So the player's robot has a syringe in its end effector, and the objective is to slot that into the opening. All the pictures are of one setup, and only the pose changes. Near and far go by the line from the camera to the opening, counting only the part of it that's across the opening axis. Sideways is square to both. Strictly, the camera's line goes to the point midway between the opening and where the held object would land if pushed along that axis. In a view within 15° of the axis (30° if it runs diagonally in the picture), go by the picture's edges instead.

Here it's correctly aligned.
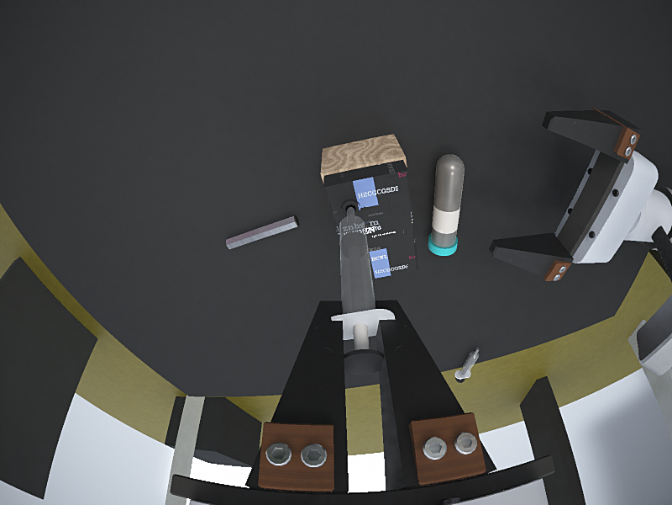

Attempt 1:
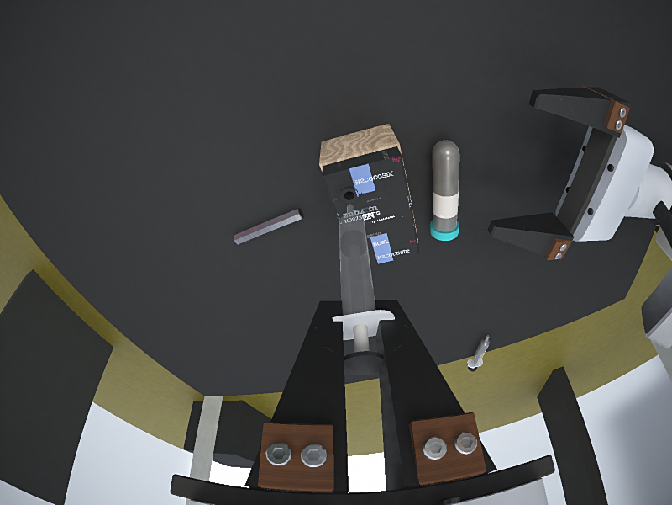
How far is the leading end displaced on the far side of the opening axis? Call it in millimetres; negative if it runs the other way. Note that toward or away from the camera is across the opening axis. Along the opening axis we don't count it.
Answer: 0.1

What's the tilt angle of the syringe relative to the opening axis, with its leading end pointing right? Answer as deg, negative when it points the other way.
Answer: 0

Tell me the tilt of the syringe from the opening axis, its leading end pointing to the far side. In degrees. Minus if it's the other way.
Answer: -2

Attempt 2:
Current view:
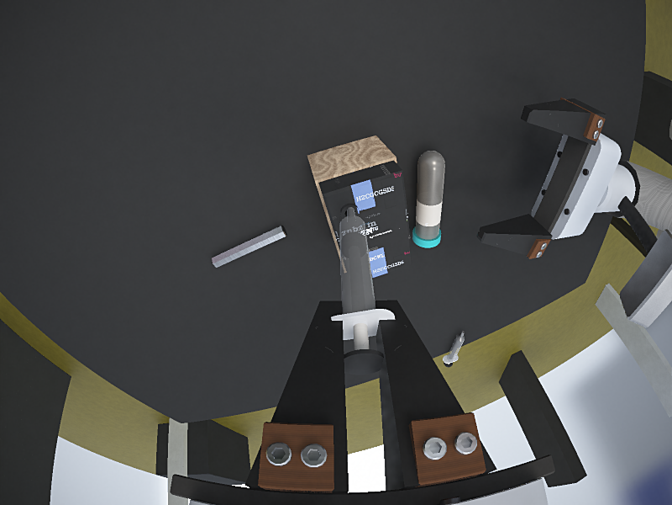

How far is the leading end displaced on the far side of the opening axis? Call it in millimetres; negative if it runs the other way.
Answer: -2.7

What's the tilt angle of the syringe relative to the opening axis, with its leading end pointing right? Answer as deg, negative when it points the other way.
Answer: 10

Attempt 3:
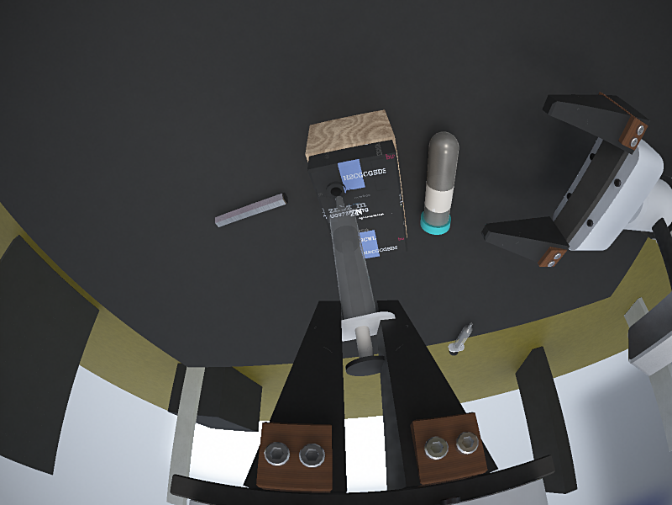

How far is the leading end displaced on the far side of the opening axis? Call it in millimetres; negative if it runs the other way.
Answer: 3.0

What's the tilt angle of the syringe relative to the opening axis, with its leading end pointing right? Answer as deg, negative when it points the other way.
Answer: -5

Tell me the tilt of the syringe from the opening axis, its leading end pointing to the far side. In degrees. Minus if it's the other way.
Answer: 0

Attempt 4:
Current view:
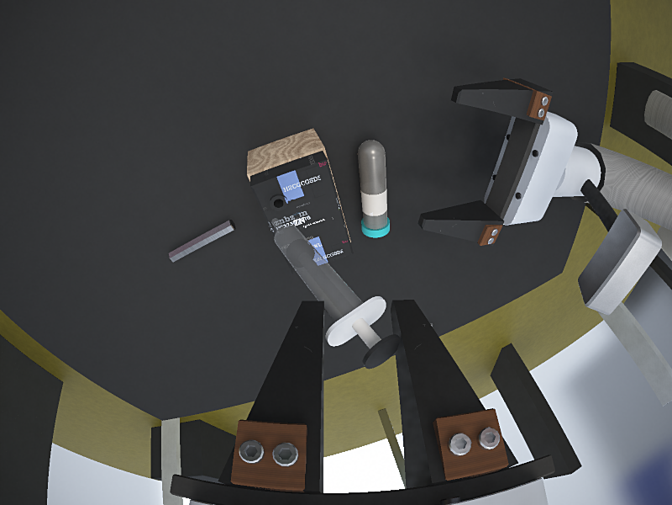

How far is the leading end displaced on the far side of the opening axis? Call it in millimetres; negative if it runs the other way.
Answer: -0.7

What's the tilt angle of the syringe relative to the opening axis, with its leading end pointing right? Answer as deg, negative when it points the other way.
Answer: -18

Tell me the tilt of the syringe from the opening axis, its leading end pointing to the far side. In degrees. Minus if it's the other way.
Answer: 0

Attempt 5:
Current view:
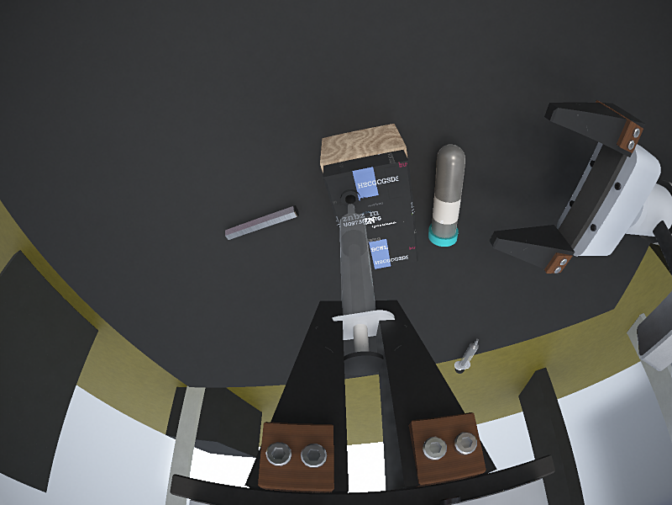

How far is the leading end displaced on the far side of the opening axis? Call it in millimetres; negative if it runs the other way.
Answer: 3.0

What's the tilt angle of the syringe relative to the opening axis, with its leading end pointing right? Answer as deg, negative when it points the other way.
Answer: 0

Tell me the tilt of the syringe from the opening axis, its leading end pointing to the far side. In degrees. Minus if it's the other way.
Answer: 0

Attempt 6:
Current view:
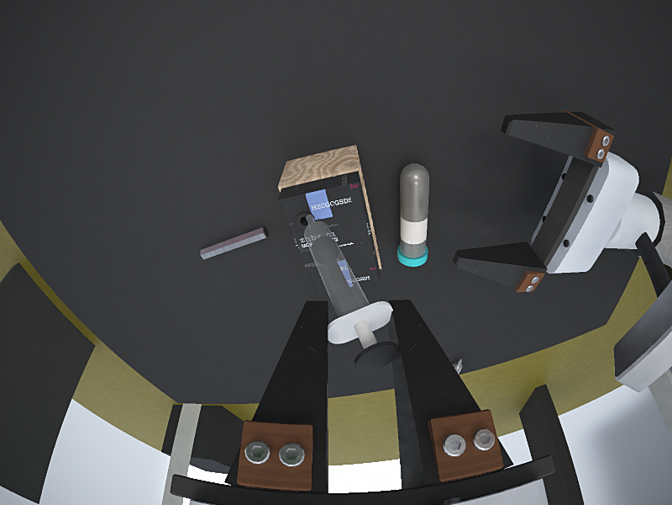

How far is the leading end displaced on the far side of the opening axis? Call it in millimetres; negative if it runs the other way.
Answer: -4.2

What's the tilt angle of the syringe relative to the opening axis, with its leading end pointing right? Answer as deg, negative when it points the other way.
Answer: -17

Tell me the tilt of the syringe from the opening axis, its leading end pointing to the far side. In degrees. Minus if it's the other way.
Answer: 4

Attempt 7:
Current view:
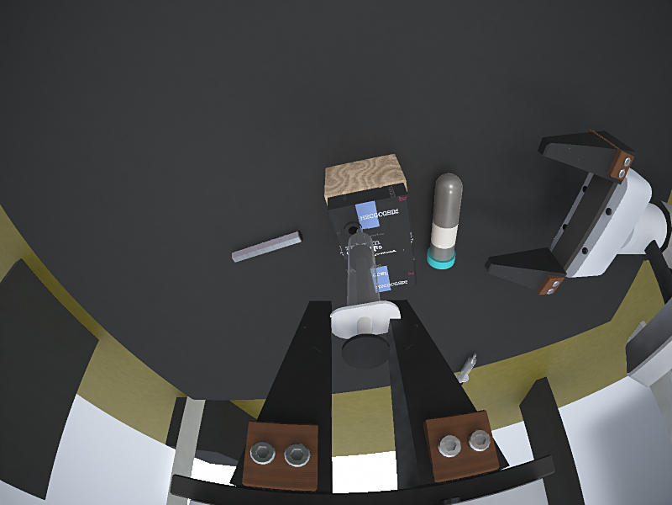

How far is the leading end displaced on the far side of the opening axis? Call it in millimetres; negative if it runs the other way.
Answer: -0.5

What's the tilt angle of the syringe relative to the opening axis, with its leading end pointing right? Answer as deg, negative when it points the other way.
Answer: 2

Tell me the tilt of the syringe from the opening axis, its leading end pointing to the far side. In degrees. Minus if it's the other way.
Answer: 13
